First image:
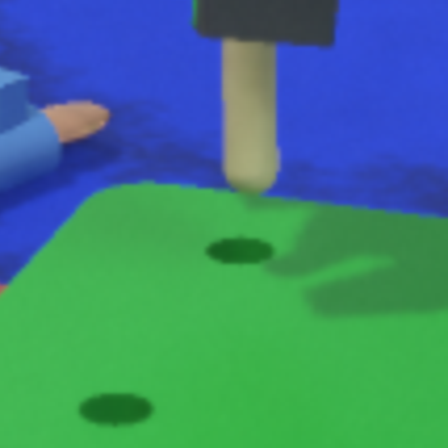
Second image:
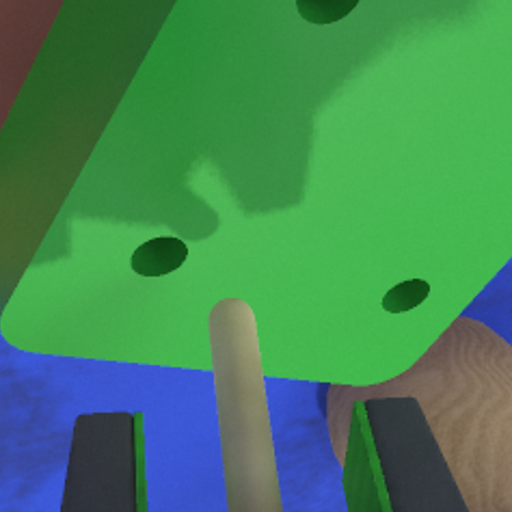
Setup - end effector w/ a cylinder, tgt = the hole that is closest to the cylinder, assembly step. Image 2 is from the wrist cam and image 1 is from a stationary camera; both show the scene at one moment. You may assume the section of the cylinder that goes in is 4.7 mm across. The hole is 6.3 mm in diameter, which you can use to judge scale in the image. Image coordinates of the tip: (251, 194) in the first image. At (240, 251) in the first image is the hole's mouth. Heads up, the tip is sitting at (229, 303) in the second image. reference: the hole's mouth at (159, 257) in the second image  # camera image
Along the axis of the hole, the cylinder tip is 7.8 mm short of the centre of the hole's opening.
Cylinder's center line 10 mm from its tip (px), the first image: (249, 83)
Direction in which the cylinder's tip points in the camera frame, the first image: [0.03, 0.98, 0.21]
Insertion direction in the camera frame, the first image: [0.01, 0.92, 0.38]
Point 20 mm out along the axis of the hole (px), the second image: (209, 415)
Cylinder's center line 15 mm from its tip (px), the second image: (245, 431)
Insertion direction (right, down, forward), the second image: [-0.26, -0.67, 0.69]
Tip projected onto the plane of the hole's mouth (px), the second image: (209, 247)
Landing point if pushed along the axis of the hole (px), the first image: (251, 274)
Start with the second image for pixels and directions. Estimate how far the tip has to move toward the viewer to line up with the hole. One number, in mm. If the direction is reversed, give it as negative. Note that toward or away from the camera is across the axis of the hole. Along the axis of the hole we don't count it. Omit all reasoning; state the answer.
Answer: 1.2
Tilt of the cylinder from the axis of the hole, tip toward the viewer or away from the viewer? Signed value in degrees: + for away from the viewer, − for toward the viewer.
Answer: 3
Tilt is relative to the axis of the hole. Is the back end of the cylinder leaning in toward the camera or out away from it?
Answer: toward
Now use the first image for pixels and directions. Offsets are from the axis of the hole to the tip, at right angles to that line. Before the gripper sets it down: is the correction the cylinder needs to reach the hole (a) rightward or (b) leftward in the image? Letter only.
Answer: b
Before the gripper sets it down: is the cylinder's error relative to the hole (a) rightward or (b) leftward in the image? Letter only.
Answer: a
